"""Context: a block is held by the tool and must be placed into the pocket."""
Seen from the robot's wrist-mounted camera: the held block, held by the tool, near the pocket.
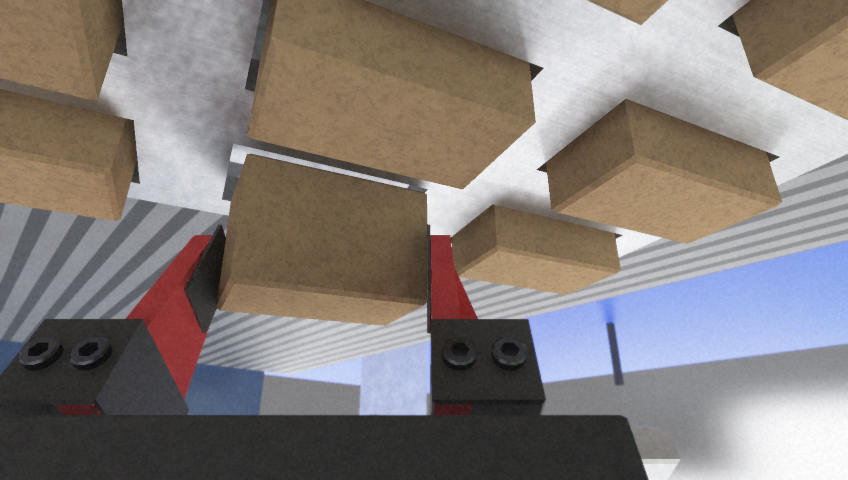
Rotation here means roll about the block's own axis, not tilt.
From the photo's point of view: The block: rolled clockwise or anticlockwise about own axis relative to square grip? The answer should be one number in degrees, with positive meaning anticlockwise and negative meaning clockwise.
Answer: -27
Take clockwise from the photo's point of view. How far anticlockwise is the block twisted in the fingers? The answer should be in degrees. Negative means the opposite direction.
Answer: -27
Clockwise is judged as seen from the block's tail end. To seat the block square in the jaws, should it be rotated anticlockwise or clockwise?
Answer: anticlockwise
